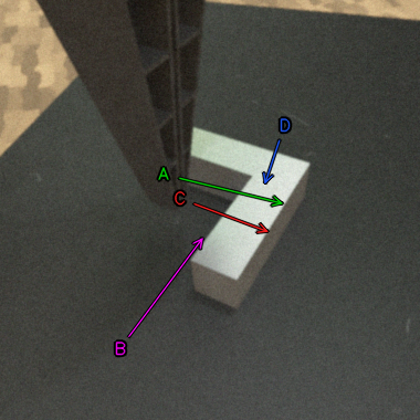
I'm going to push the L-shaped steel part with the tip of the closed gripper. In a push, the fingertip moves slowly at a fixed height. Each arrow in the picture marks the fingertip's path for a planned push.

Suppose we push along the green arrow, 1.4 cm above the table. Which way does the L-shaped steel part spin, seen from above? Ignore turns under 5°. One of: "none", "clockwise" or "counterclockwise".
none
